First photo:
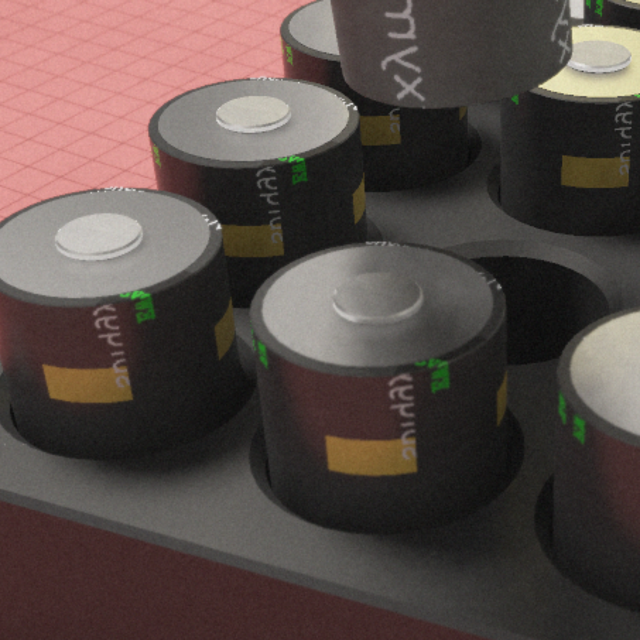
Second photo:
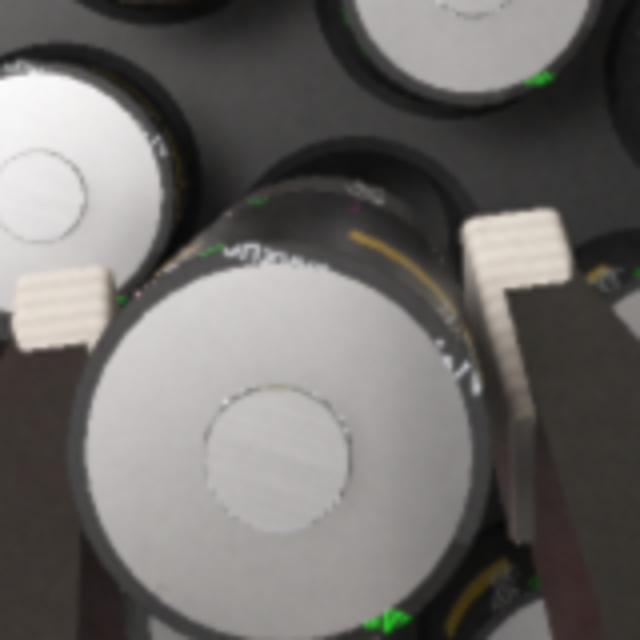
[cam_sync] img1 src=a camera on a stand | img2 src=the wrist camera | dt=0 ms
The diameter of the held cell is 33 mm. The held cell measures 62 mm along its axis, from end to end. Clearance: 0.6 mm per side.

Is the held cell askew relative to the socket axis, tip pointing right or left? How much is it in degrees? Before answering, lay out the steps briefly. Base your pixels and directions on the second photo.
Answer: Tip at [321, 320]
50 mm back along its center line: [288, 422]
If it were straight, that would be at [342, 415]
The difference has a component of 53.7 px left
At about 11.97 px/mm, that's 53.7 / 11.97 = 4.5 mm
Its tail end leans asin(4.5 / 50) = 5° that way, so its tip points right
So: 5° right
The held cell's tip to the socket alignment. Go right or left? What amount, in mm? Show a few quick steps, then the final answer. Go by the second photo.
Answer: Tip at [321, 320], socket at [357, 273]
Gap along the axis ≈ 39.3 mm
Pushed straight in, it lands at [311, 275]
Its miss has a component of 45.5 px left
Scale that way ≈ 7.21 px/mm
Offset = 45.5 / 7.21 = 6.3 mm
So: 6.3 mm right
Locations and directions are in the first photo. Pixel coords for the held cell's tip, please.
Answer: [457, 60]
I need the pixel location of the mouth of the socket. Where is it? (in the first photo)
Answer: [503, 298]
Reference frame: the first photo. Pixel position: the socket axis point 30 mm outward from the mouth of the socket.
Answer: [502, 122]
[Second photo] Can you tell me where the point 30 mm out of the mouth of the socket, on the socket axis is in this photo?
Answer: [371, 305]
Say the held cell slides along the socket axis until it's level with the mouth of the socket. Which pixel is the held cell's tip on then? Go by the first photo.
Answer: [463, 297]
